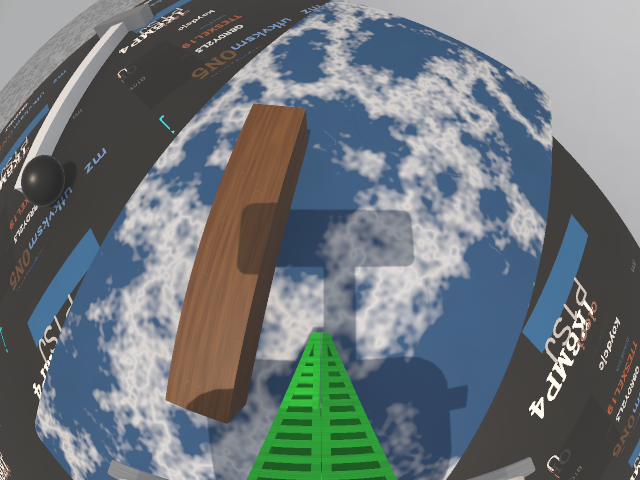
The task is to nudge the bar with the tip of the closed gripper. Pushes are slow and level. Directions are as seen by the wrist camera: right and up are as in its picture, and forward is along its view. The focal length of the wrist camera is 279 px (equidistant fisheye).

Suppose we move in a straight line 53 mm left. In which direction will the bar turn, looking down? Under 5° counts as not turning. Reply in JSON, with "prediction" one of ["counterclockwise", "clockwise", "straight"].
{"prediction": "clockwise"}
